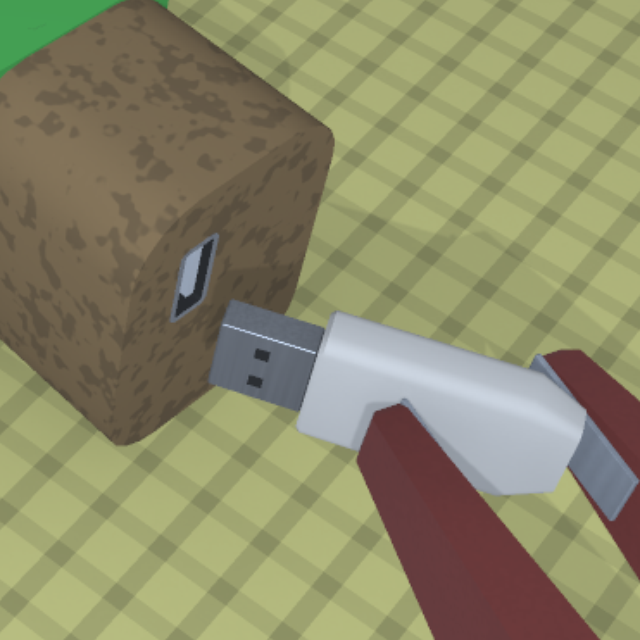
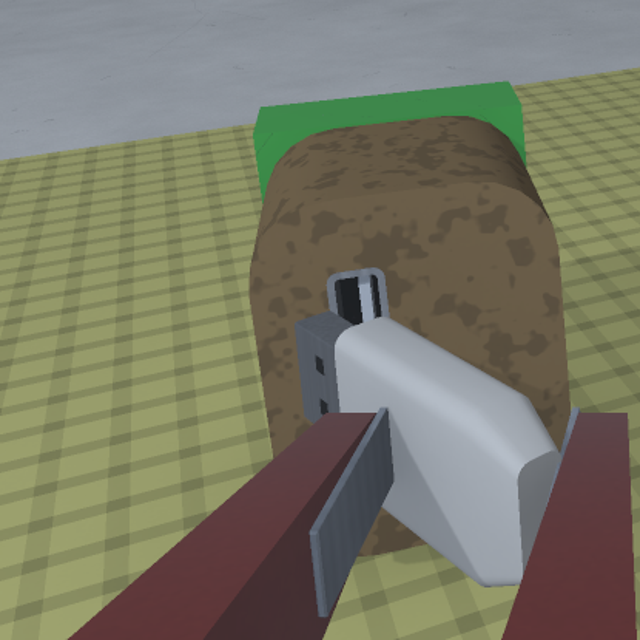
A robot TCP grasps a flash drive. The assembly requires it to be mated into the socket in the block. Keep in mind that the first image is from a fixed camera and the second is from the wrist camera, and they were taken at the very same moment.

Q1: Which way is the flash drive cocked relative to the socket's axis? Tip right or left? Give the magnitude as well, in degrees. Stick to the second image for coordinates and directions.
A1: Left, 28 degrees
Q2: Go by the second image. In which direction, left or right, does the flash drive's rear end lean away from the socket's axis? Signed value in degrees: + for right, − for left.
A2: 28
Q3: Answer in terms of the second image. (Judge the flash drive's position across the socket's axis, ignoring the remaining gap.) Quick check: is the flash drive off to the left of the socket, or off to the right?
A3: It's off to the left.
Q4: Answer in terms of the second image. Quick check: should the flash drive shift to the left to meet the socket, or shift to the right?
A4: It should shift to the right.
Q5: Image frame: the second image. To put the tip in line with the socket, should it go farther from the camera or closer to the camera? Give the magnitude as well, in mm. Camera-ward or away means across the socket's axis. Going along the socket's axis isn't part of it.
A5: 0 mm
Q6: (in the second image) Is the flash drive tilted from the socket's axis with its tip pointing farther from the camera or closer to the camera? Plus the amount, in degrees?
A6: Farther, 4 degrees
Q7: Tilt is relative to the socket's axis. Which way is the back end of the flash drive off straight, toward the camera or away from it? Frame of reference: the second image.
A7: Toward the camera, by 4°.
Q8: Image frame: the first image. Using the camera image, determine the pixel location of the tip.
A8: (218, 341)
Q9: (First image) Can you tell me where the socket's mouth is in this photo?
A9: (193, 278)
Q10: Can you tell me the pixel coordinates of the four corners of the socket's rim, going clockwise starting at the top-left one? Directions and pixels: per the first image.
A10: (186, 256), (214, 237), (201, 299), (174, 318)
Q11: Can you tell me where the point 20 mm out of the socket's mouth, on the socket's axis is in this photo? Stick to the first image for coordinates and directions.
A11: (311, 375)
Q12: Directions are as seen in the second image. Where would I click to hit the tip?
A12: (317, 363)
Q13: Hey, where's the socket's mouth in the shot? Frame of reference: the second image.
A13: (361, 323)
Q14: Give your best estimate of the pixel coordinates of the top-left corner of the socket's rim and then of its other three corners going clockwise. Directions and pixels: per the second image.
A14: (333, 280), (376, 273), (387, 365), (345, 372)
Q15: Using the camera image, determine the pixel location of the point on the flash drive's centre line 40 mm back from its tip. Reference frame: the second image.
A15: (521, 503)
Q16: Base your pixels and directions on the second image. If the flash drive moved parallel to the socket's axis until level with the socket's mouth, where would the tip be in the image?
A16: (318, 329)
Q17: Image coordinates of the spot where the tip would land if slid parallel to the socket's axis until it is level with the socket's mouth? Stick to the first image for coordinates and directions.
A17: (166, 297)
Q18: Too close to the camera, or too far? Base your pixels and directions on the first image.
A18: Too close.
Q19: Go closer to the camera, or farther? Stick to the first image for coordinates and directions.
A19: Farther.
